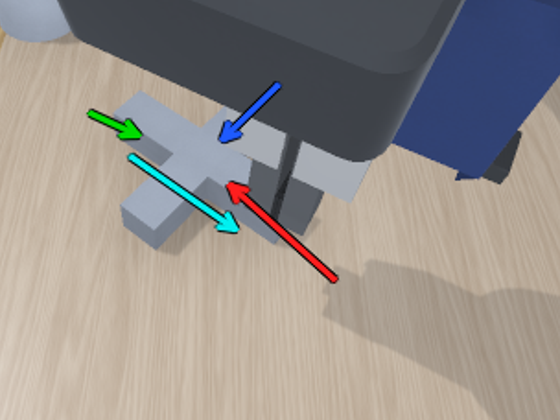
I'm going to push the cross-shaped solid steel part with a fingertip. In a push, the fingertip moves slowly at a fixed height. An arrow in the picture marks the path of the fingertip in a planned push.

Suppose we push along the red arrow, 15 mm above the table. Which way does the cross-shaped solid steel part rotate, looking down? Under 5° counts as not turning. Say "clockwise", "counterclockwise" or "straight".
straight
